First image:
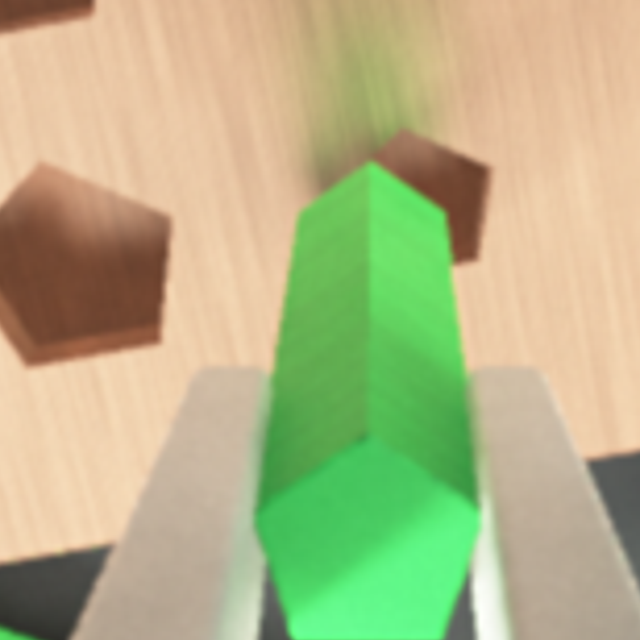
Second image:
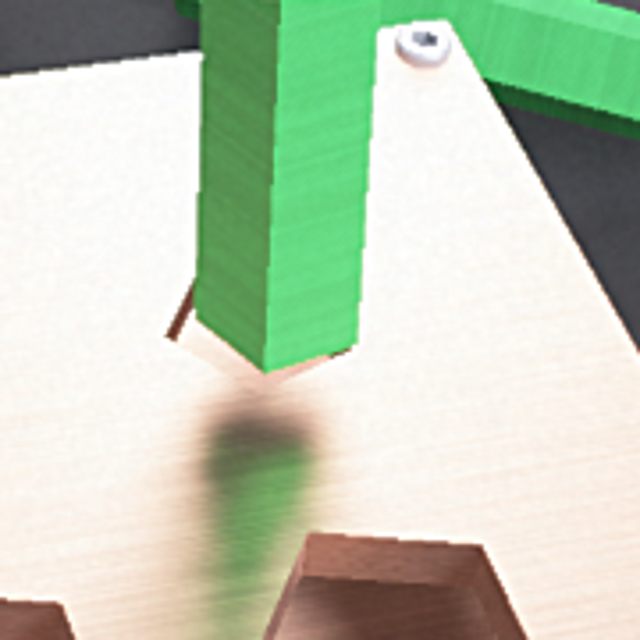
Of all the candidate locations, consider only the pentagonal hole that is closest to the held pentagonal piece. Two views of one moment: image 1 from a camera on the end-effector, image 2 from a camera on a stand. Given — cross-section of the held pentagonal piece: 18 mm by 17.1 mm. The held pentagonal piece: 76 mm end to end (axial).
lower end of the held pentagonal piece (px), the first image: (370, 234)
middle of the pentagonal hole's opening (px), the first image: (417, 207)
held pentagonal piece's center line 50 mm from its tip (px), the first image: (369, 404)
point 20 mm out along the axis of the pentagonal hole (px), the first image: (424, 270)
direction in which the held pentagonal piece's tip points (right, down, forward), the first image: [0.00, -0.22, 0.98]
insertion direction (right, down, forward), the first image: [-0.02, -0.29, 0.96]
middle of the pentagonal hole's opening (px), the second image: (257, 322)
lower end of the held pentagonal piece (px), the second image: (280, 315)
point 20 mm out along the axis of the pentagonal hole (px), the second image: (276, 185)
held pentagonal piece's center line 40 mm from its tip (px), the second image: (294, 29)
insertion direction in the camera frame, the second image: [-0.09, 0.81, 0.59]
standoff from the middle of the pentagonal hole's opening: 7 mm
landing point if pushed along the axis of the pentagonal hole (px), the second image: (274, 361)
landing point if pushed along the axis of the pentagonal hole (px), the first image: (369, 214)
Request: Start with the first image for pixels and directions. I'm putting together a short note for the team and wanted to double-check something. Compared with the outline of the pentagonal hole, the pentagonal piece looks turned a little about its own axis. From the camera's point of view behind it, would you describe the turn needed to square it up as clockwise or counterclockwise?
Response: Counterclockwise
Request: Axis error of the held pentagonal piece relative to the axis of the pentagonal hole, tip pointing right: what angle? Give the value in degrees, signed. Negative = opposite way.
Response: 0.5
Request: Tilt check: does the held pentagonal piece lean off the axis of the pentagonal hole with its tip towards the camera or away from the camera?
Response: away
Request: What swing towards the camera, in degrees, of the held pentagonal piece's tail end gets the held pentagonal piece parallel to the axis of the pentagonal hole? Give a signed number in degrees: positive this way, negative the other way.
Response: -4.2
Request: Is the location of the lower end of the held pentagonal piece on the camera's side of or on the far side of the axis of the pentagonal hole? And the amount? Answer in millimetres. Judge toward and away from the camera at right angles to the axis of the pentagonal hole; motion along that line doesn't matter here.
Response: far side, 1 mm
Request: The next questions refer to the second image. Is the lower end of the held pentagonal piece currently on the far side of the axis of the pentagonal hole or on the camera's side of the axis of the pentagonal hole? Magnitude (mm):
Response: camera's side, 6 mm
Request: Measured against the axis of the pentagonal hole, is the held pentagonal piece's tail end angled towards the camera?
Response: yes
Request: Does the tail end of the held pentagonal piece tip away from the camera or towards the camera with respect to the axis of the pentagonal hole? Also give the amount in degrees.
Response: towards, 1.7°
